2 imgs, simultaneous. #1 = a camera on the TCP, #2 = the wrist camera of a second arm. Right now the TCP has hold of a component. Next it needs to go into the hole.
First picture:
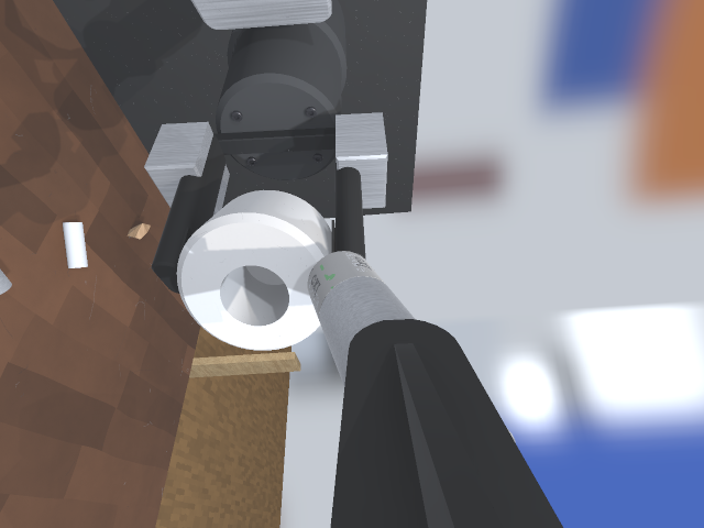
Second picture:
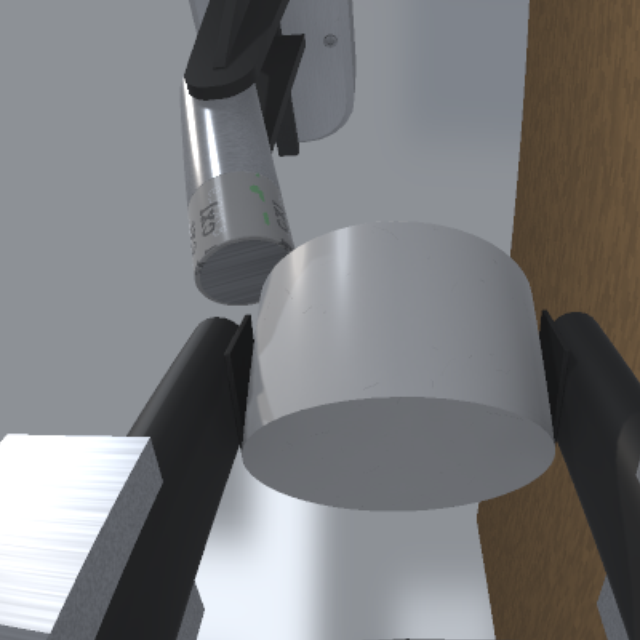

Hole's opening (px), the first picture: (254,296)
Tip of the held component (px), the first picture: (340,282)
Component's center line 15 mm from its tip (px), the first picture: (353,304)
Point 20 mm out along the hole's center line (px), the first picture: (238,330)
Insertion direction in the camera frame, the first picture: [0.00, -0.41, 0.91]
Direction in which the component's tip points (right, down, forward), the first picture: [-0.27, -0.37, 0.89]
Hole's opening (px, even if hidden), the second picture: (396,312)
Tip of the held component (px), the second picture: (247,274)
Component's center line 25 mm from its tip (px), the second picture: (232,192)
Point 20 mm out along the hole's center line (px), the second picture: (394,238)
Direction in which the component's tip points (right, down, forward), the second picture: [0.28, 0.85, -0.45]
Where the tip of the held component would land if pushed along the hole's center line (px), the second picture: (243,296)
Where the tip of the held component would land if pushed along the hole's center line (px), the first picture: (340,274)
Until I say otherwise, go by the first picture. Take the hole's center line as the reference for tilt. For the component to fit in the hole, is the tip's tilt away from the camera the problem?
Yes
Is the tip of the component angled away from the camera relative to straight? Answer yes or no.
yes
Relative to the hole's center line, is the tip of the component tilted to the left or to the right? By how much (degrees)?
14° left
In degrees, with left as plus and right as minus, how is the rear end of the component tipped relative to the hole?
-14°
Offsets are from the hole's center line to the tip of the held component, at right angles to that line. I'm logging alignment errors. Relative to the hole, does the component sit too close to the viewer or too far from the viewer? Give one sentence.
It sits too close to the viewer.
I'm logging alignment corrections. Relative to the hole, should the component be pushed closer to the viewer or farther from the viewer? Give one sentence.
It should be pushed farther from the viewer.
